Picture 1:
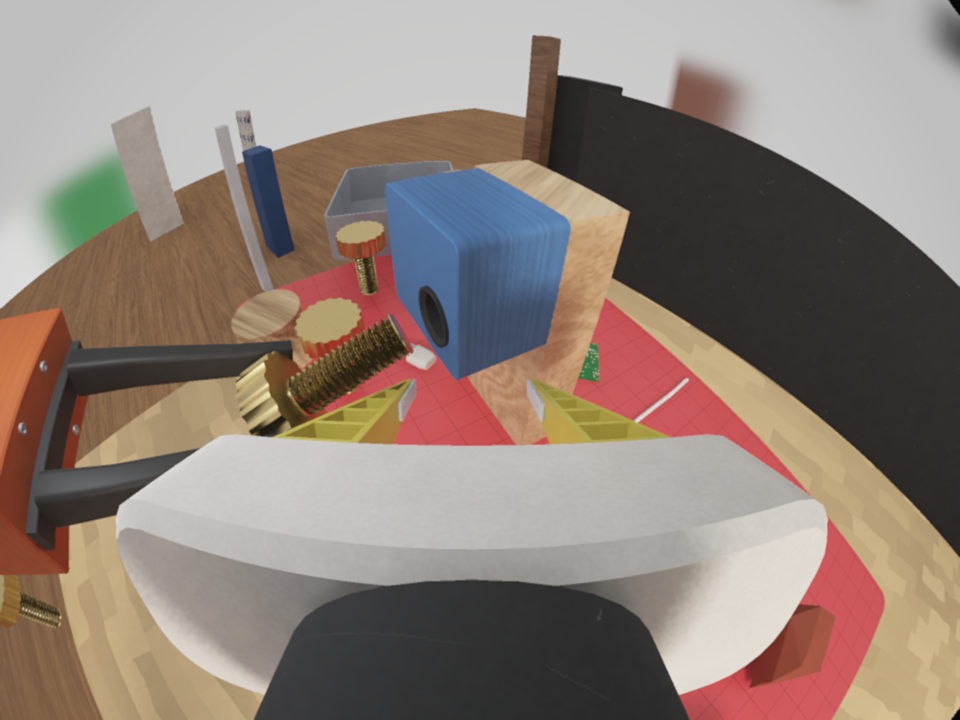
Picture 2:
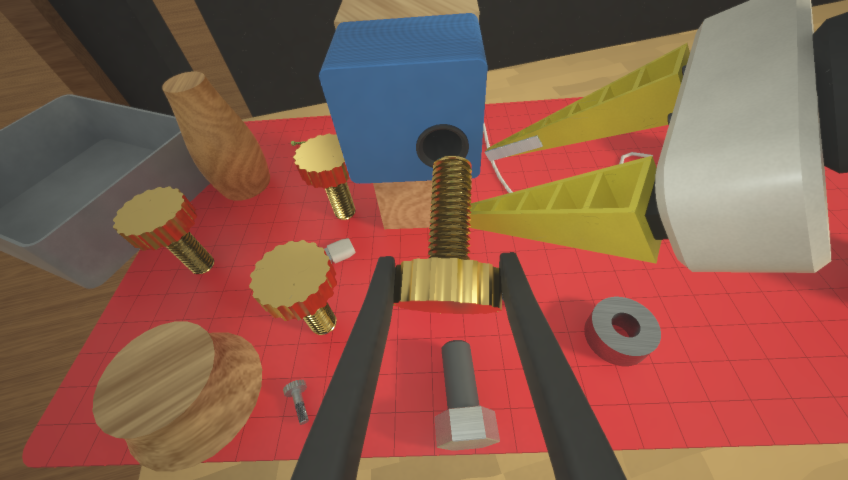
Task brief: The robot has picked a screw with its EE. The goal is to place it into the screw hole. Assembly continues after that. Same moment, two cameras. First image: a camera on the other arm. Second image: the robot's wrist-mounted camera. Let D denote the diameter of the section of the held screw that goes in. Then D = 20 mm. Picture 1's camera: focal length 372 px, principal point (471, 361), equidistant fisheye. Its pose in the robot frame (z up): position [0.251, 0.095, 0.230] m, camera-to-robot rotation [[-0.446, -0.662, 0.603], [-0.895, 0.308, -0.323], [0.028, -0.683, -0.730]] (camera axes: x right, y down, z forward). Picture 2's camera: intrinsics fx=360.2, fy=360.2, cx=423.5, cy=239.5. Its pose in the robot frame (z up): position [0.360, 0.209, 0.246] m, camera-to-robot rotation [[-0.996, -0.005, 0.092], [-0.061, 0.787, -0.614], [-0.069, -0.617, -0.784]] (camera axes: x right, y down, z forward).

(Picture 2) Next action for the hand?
Tilt the screw's back end 5° right and 21° closer to the camera, pivoting on its tip. Move the screw 4.7 mm left and 1.5 mm farther from the camera. Then guide it straight in.
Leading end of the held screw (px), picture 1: (402, 332)
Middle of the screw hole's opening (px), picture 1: (431, 317)
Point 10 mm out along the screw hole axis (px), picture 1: (410, 324)
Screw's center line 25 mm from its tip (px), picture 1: (352, 363)
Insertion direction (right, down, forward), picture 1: [0.87, -0.34, 0.35]
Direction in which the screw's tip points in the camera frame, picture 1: [0.86, -0.51, 0.03]
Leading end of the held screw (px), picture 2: (452, 165)
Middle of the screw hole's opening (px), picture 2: (442, 148)
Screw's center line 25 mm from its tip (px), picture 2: (450, 211)
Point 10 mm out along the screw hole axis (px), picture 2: (442, 161)
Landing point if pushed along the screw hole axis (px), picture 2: (451, 145)
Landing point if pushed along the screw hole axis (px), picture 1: (435, 321)
